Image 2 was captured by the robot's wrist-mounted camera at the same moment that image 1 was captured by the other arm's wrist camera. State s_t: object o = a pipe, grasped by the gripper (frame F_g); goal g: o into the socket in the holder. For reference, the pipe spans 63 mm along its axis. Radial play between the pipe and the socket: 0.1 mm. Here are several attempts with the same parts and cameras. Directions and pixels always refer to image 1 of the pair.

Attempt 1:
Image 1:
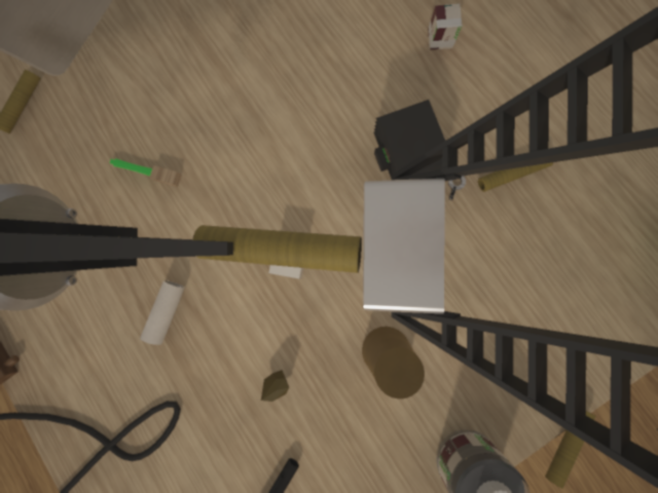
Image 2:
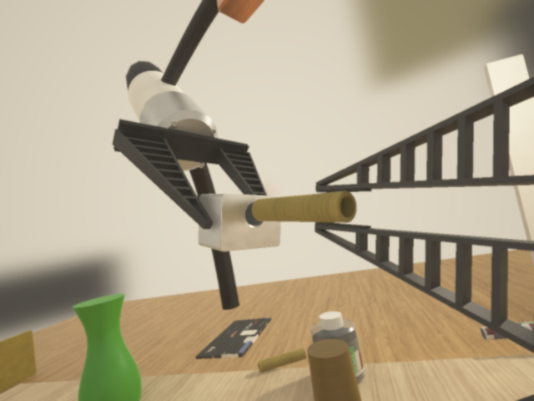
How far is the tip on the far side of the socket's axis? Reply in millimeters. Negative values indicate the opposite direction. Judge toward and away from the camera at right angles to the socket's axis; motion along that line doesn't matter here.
-2.9
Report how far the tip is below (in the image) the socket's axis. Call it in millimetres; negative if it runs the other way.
2.4
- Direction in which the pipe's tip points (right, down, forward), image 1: [0.98, 0.08, -0.18]

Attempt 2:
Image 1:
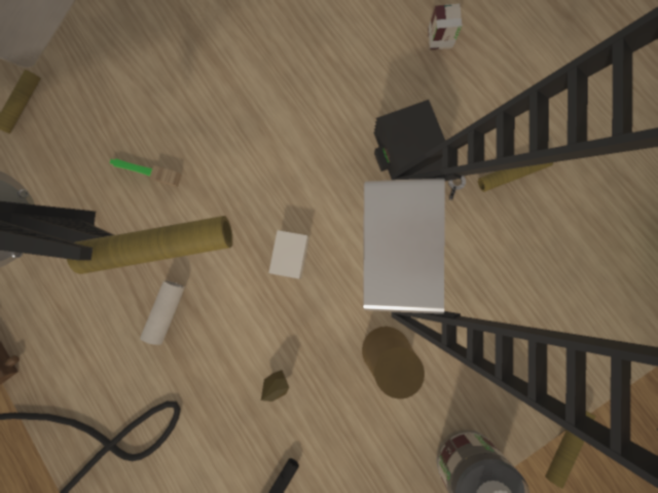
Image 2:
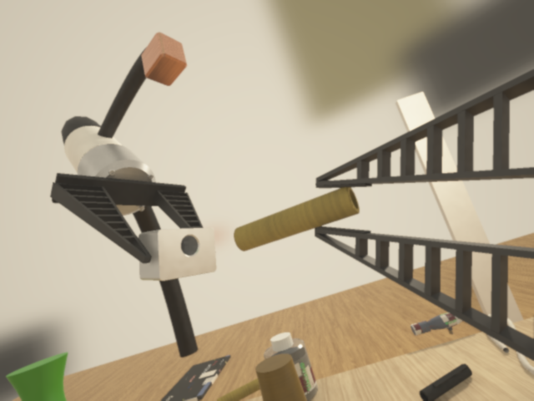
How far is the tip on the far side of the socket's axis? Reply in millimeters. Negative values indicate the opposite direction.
-0.4
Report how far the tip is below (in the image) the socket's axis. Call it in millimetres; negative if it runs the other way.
-6.4
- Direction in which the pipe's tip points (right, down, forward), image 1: [0.98, -0.17, -0.03]

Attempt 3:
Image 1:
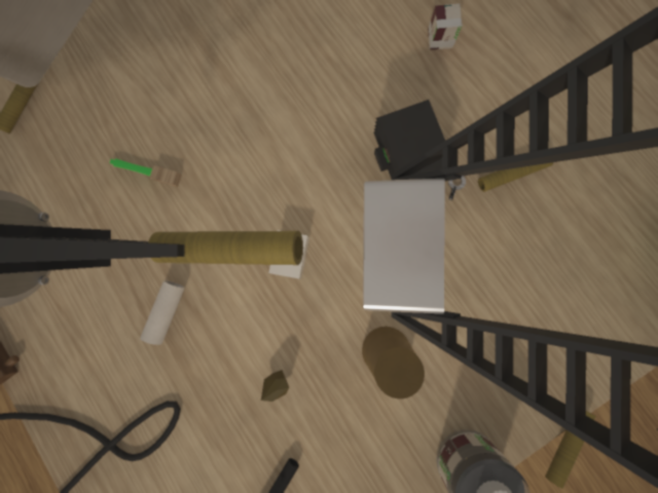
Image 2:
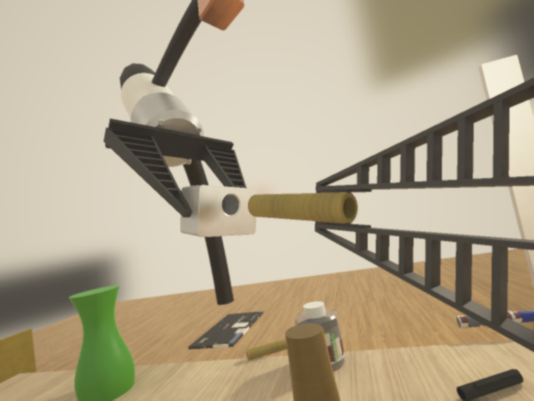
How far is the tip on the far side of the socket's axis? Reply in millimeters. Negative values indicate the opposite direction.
0.0
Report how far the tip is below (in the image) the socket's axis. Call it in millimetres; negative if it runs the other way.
0.0
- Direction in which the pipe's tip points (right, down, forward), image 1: [0.97, 0.00, -0.23]

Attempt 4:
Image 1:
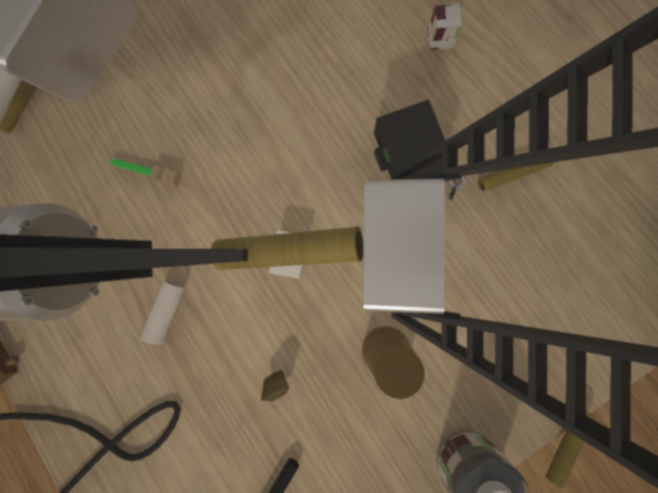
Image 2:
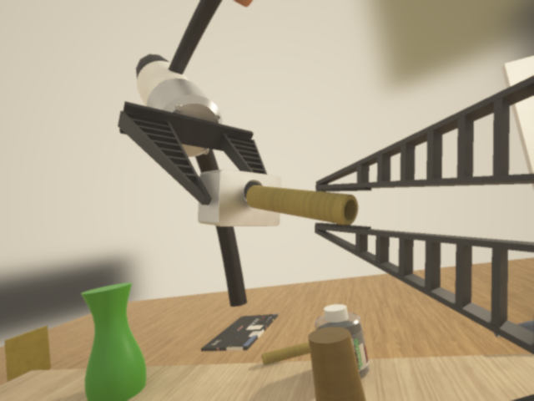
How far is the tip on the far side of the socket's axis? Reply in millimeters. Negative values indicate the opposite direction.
2.7
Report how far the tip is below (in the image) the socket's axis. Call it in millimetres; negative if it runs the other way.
-1.6
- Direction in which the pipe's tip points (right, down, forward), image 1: [0.94, -0.07, -0.32]

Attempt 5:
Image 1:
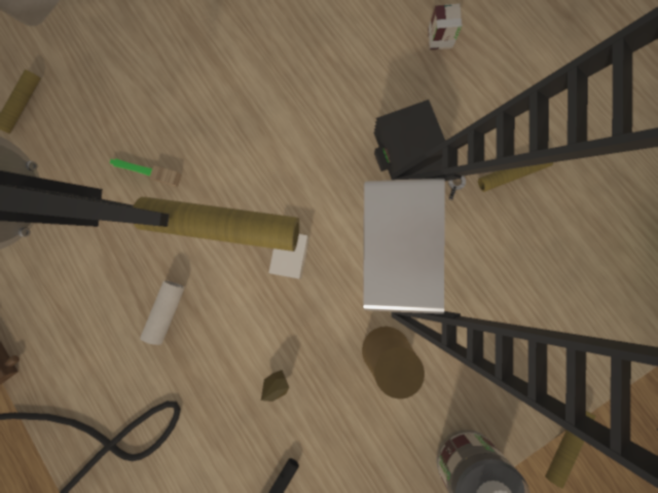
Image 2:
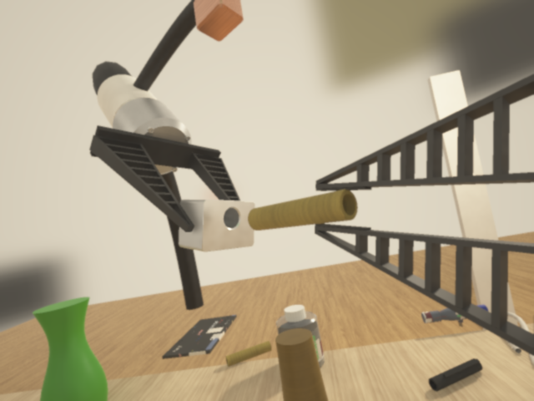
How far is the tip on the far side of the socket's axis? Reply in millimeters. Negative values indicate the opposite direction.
-0.7
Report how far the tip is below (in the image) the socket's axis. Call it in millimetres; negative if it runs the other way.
-5.2
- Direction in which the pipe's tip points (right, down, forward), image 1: [0.99, 0.14, -0.08]
